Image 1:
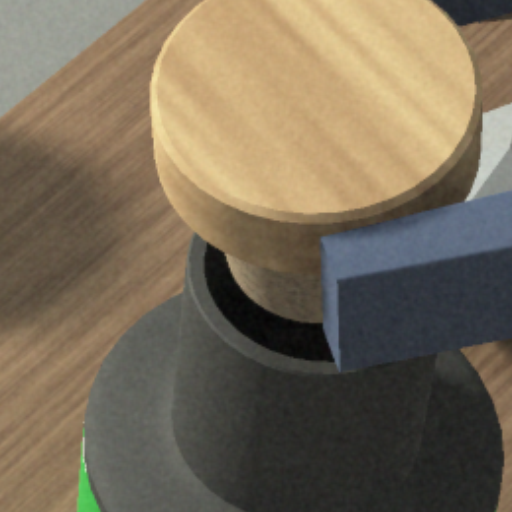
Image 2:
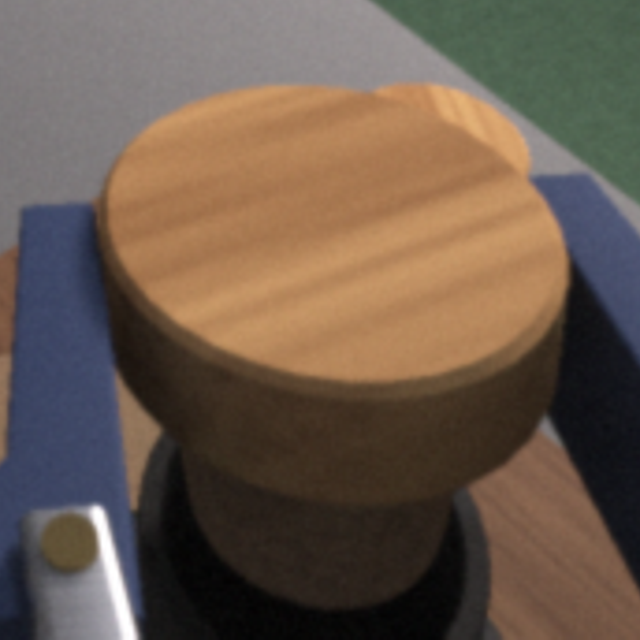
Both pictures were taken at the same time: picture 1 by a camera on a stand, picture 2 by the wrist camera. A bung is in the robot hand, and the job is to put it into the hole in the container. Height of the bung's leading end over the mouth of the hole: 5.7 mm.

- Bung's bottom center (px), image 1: (320, 245)
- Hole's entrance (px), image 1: (318, 269)
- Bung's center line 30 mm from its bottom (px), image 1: (316, 118)
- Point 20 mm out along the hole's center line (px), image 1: (330, 183)
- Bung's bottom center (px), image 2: (313, 486)
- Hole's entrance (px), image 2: (310, 520)
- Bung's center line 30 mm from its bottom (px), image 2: (321, 266)
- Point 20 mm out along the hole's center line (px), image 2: (322, 400)
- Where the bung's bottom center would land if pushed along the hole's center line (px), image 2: (310, 519)
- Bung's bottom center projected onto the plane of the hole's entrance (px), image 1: (317, 269)

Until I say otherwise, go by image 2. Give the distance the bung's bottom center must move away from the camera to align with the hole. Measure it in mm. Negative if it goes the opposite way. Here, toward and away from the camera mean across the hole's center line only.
-0.1

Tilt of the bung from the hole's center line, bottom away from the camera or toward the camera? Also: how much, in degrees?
Toward, 6°

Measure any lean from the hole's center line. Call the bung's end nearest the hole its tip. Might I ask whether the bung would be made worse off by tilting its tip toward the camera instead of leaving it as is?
Yes

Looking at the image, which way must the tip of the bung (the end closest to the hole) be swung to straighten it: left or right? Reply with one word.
left

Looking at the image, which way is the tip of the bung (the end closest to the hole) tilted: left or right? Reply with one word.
right

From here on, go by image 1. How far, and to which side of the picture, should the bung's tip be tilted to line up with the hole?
6° to the left
